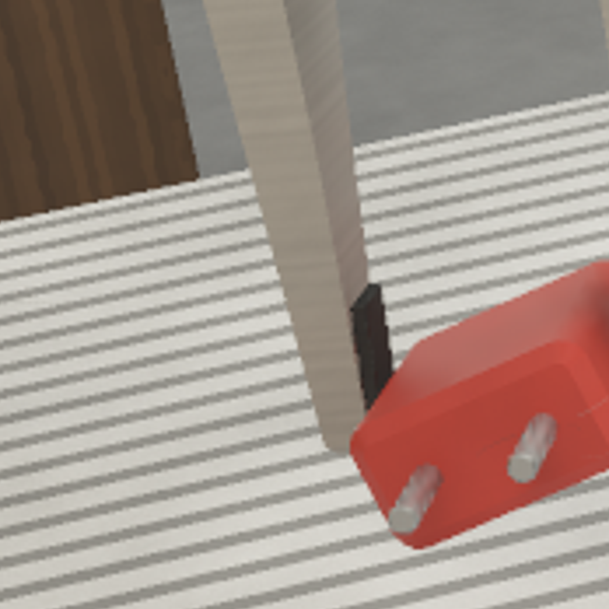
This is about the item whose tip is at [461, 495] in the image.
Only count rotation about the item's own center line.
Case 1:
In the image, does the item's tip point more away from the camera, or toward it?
Toward
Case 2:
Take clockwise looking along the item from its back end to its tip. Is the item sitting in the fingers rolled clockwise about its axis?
Yes
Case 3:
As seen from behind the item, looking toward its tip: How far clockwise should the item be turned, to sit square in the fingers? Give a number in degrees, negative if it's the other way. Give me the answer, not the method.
-19
